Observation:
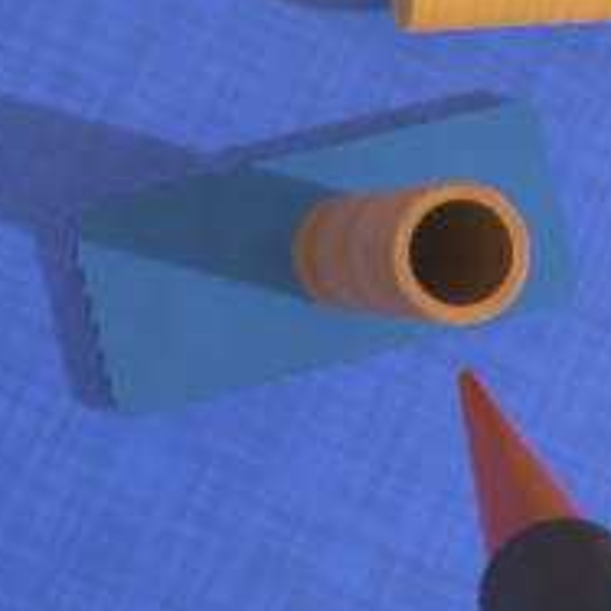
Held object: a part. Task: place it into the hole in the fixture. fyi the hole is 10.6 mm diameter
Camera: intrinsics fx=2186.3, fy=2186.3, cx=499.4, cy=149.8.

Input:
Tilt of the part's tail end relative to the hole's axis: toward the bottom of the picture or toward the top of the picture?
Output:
Down
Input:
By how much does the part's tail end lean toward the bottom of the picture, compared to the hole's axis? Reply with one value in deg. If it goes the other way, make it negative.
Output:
17
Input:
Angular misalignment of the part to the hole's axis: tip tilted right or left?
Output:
Right
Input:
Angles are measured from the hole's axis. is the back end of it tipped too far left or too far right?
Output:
left
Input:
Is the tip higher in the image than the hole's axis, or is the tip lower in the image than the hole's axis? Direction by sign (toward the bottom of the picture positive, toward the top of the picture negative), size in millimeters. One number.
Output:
11.8
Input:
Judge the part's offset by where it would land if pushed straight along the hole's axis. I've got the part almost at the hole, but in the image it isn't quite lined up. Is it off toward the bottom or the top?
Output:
bottom
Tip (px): (467, 379)
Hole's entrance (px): (461, 252)
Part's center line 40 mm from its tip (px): (548, 568)
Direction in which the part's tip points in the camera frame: [-0.17, -0.26, 0.95]
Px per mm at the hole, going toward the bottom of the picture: 10.3
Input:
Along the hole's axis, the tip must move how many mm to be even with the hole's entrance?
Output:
Can't tell exactly from nearly end-on: probably 0 to 16 mm. A side view would help.
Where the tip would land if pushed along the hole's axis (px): (443, 374)
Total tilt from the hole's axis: 18°
